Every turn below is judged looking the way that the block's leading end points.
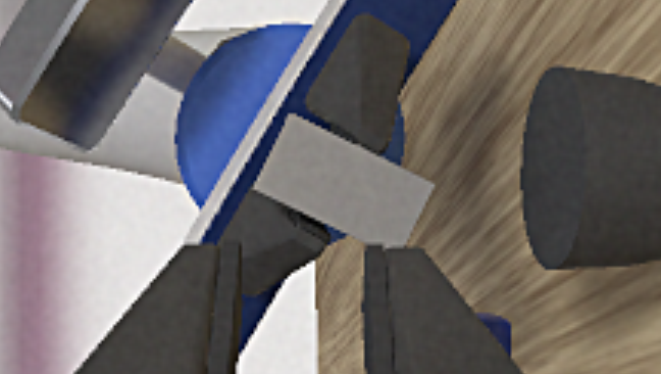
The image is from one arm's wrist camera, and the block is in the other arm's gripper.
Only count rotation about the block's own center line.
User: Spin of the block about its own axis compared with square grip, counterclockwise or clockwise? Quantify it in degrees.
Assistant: 5 degrees clockwise
